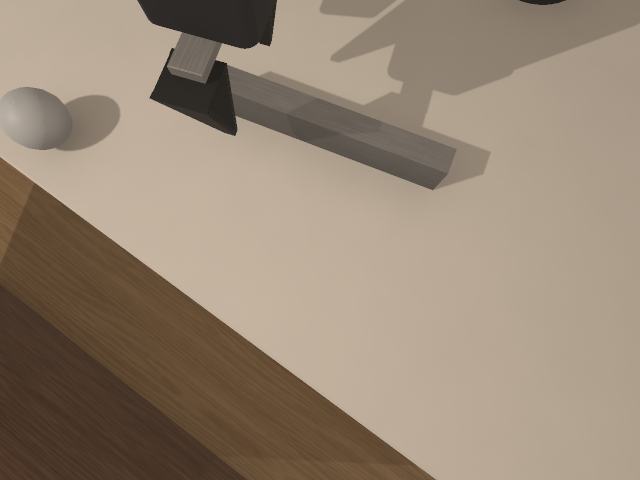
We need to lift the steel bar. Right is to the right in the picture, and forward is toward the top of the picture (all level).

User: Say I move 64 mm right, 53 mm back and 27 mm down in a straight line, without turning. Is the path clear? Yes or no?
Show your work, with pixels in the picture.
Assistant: Path of the gripper's tip: (249, 85) to (347, 179)
Height above the table: 45 mm to 18 mm
After 52 mm, a finger hits the steel bar at (317, 97).
Answer: No
